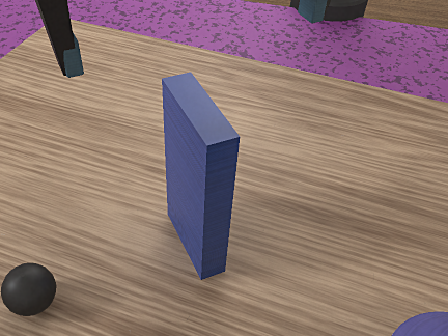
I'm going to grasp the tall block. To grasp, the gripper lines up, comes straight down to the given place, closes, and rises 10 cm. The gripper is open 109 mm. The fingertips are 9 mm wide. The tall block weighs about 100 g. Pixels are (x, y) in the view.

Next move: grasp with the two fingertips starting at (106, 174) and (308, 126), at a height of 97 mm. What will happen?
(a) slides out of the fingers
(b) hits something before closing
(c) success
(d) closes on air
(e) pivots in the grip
c
